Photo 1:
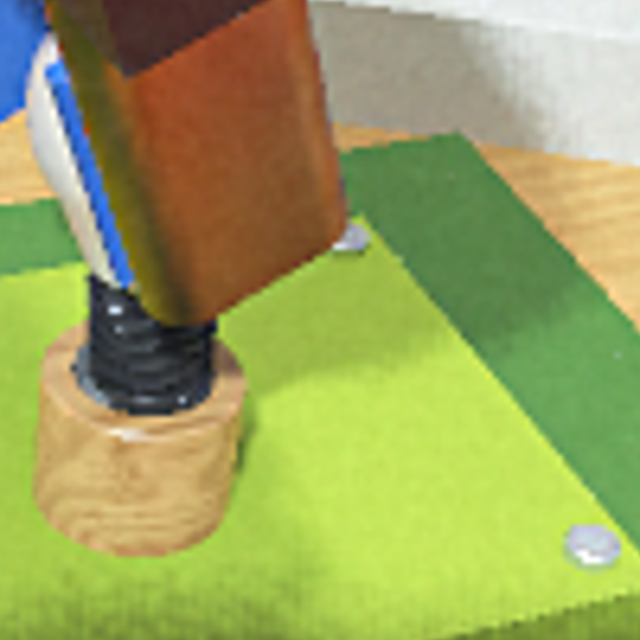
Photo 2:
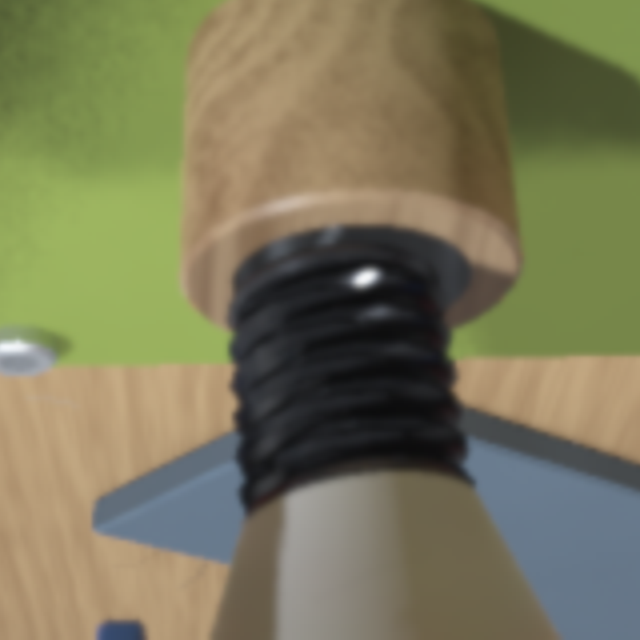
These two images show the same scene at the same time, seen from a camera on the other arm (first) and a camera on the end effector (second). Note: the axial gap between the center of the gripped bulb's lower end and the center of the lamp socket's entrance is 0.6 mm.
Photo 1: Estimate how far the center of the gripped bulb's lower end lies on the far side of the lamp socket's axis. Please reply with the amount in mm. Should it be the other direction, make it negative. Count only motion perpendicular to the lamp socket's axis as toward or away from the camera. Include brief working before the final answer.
Photo 1: leading end at (150, 372), lamp socket at (144, 371)
Photo 2: leading end at (334, 293), lamp socket at (352, 281)
Let g be the gap along the axis, d the offset away from photo 1's camera, and s the offset to the right in photo 1
s ≈ 0.6 mm
In photo 1 it looks 0.0 mm out along the axis: 0.8 g + 0.59 d = 0.0
In photo 2 it looks -1.0 mm across the axis (right is positive): 0.84 d - 0.54 s = -1.0
Solving: g = 0.6 mm, d = -0.8 mm
Answer: -0.8
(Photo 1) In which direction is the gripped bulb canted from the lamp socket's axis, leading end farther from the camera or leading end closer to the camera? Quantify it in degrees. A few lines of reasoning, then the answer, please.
Leading end at (150, 372)
10 mm back along its center line: (153, 275)
If it were straight, that would be at (160, 279)
The difference has a component of 3.1 px farther from the camera
At about 6.61 px/mm, that's 3.1 / 6.61 = 0.5 mm
Its back end leans asin(0.5 / 10) = 3° that way, so its leading end points closer to the camera
Answer: 3° closer
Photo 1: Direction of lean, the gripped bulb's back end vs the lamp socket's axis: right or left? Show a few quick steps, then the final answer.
Leading end at (150, 372)
10 mm back along its center line: (153, 275)
If it were straight, that would be at (160, 279)
The difference has a component of 8.1 px left
At about 11.44 px/mm, that's 8.1 / 11.44 = 0.7 mm
Its back end leans asin(0.7 / 10) = 4° that way, so its leading end points right
Answer: left
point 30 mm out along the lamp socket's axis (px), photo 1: (177, 71)
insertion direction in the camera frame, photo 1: [-0.10, 0.67, 0.74]
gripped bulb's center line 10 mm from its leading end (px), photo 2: (356, 483)
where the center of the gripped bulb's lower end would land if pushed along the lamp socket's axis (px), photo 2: (334, 282)
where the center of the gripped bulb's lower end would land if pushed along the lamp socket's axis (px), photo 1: (149, 378)
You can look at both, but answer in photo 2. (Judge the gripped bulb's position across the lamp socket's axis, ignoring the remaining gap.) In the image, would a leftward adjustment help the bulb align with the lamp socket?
No
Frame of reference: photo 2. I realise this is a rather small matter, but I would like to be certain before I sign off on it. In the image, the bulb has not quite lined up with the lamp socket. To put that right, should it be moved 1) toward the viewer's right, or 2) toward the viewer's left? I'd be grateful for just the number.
1
